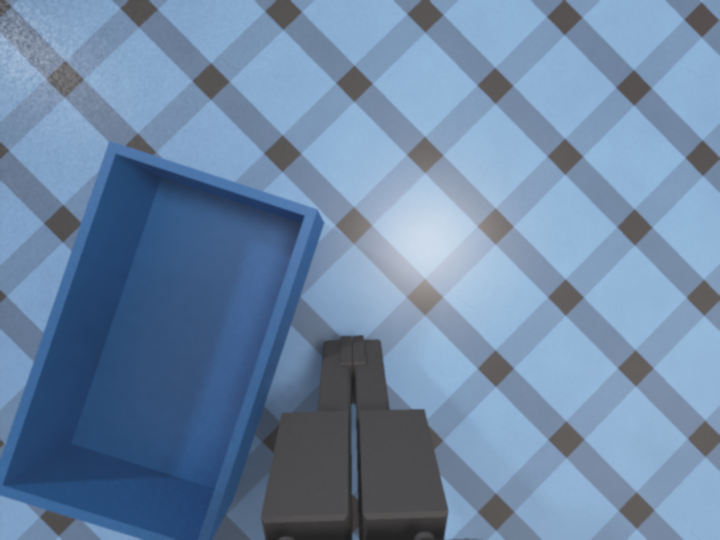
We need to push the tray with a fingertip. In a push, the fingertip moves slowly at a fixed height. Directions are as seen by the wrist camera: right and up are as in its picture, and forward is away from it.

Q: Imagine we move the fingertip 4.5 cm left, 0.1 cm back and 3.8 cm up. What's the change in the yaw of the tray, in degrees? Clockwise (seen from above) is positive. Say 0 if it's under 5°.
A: -15

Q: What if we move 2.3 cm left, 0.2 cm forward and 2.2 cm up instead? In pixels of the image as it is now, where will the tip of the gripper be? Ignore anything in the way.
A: (305, 310)
